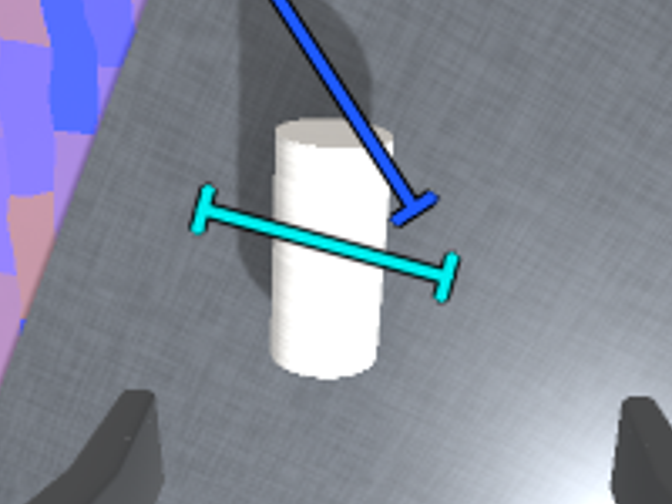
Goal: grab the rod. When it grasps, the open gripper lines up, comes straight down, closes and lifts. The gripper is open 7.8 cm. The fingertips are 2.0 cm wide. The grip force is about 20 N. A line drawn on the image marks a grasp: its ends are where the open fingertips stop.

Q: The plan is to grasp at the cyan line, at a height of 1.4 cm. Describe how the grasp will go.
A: It's held firmly, and lifts cleanly.
